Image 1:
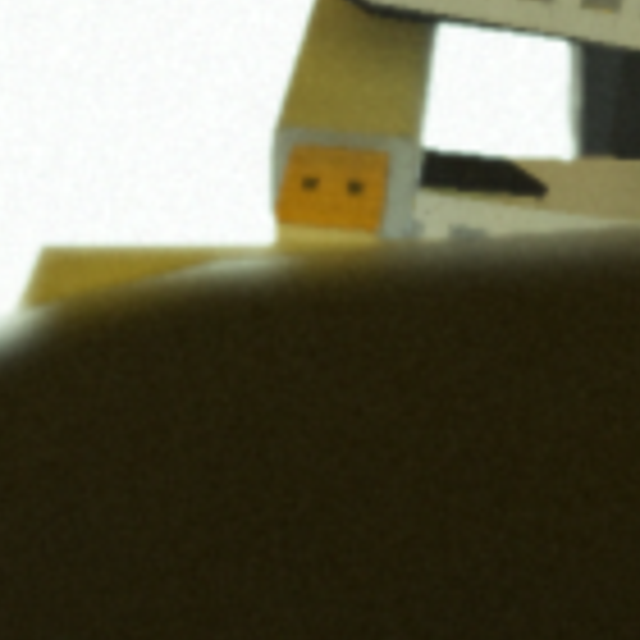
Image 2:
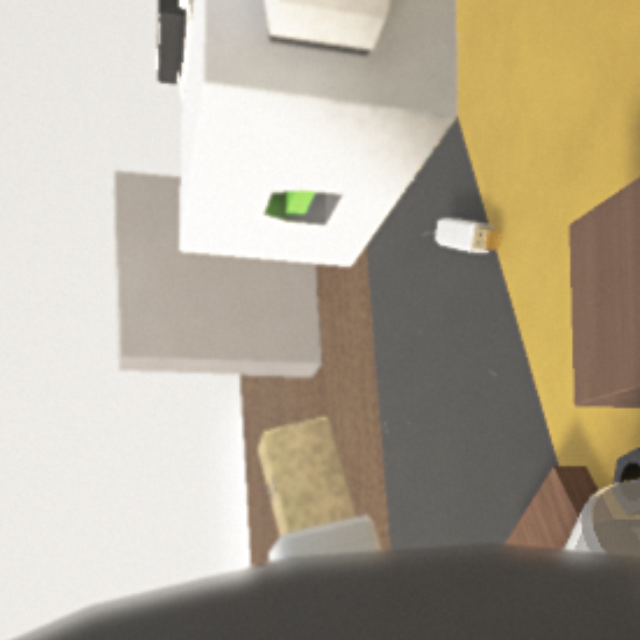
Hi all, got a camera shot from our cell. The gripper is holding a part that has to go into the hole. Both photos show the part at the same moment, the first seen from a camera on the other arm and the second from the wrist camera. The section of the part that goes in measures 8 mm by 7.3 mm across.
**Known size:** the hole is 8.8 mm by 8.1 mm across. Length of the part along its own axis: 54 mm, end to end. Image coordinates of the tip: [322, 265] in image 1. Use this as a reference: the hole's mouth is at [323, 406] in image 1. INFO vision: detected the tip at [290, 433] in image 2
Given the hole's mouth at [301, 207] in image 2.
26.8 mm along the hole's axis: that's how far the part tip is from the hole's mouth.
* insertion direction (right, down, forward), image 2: [0.00, -1.00, 0.04]
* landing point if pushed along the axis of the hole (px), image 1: [335, 424]
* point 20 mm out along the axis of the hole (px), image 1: [315, 283]
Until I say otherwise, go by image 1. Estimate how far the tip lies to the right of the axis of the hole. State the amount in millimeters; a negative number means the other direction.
0.6
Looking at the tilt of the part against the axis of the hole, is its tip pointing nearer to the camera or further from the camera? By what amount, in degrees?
further, 13 degrees
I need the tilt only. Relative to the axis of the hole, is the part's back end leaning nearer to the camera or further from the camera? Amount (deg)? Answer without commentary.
nearer, 13 degrees
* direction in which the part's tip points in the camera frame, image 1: [-0.15, 0.54, -0.83]
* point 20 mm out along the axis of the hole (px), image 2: [300, 376]
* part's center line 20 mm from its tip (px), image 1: [351, 136]
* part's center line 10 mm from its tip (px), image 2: [313, 517]
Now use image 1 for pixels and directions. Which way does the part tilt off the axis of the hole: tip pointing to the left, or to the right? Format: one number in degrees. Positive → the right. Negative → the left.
-10
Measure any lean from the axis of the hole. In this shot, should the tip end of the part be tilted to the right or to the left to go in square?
It should be tilted to the right.
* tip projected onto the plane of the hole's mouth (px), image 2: [292, 203]
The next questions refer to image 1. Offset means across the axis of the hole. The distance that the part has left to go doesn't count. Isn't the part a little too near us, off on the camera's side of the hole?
No
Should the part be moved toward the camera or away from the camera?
toward the camera
